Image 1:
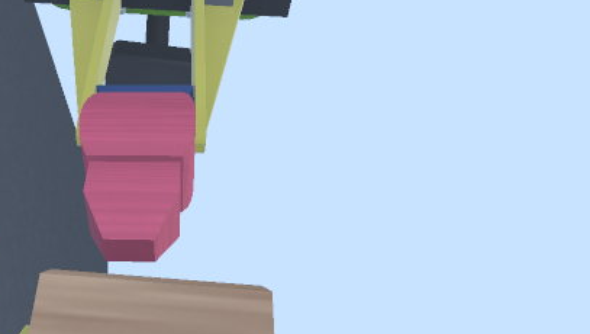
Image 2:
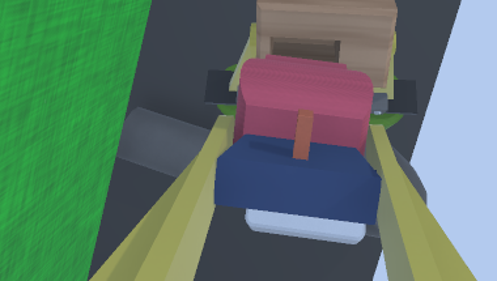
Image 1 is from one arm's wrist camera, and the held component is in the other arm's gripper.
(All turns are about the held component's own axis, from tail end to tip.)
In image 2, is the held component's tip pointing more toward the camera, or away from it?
away
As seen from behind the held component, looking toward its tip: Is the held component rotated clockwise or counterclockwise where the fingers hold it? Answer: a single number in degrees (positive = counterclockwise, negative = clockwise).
-4
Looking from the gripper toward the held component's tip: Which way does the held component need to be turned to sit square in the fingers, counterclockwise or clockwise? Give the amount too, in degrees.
counterclockwise, 4°
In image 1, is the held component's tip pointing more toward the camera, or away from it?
toward
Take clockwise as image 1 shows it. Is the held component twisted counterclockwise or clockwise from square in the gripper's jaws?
counterclockwise
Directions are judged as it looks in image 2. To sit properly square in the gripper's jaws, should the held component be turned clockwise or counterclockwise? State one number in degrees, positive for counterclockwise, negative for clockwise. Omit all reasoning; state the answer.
+4
